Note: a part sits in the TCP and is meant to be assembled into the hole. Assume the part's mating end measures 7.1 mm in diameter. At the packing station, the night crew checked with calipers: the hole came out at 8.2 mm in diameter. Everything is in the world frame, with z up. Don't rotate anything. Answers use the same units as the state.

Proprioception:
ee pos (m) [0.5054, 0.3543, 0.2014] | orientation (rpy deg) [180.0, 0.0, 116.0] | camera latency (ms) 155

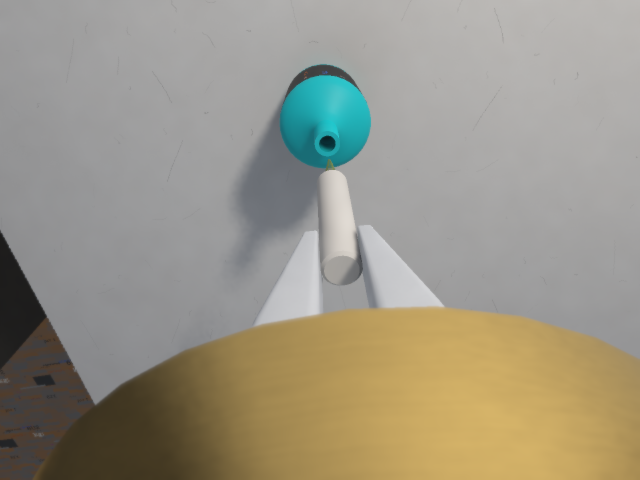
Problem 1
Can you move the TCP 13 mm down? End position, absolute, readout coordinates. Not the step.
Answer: [0.5054, 0.3543, 0.1884]
